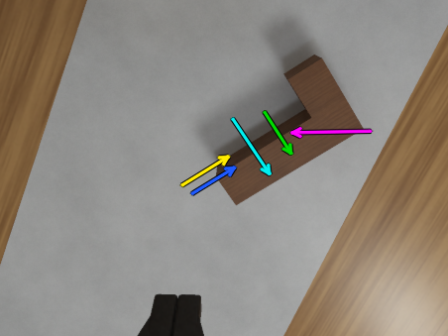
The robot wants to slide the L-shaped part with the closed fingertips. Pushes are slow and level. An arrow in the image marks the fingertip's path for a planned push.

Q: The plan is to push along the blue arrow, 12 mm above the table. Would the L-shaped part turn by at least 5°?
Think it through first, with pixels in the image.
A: The push goes from (192, 193) to (234, 167).
In the image, it goes mostly right.
The center of mass is at (292, 133).
The push's line passes through the center of mass.
Pushing right, through the center of mass, slides it with almost no turn.
Answer: No
